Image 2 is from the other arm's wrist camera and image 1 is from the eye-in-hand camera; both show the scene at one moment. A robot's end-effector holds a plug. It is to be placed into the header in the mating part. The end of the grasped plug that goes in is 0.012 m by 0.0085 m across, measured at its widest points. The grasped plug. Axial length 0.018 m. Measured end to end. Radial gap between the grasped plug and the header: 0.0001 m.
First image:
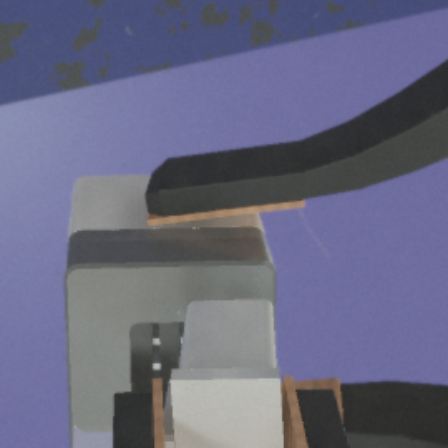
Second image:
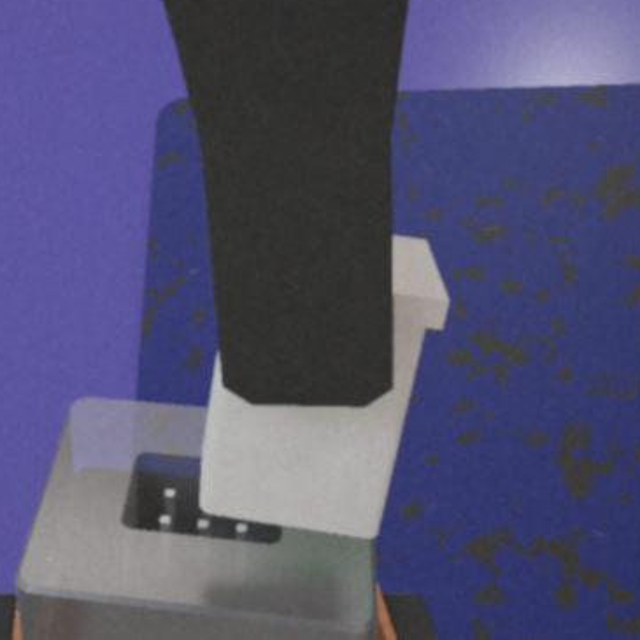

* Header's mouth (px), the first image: (171, 373)
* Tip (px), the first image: (233, 356)
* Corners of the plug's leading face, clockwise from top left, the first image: (186, 300), (272, 297), (279, 412), (194, 413)
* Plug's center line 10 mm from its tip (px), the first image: (231, 405)
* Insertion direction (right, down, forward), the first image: [-0.01, -0.24, 0.97]
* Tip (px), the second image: (285, 490)
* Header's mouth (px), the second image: (205, 495)
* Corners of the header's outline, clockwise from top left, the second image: (136, 451), (286, 465), (281, 545), (119, 527)
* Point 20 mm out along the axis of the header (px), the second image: (207, 280)
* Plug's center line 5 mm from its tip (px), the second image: (297, 430)
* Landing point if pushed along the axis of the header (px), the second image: (281, 561)
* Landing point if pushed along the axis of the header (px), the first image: (226, 320)
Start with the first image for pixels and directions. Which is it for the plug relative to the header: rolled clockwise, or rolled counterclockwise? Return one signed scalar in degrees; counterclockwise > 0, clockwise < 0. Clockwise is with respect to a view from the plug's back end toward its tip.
+4
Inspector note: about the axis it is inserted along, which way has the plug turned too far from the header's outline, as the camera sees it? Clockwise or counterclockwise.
counterclockwise
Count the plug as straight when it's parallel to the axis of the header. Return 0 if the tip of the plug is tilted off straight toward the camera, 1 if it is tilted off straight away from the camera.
1
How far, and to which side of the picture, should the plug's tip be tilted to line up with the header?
6° to the left
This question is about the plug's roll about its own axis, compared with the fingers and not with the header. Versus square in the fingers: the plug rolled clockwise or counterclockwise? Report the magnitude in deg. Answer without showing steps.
3° counterclockwise
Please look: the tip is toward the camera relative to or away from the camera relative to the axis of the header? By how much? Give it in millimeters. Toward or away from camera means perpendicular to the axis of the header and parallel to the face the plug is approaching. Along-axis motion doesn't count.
5 mm toward
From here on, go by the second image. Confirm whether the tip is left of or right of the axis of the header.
Right
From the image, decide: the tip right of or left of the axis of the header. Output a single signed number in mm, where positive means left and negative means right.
-6
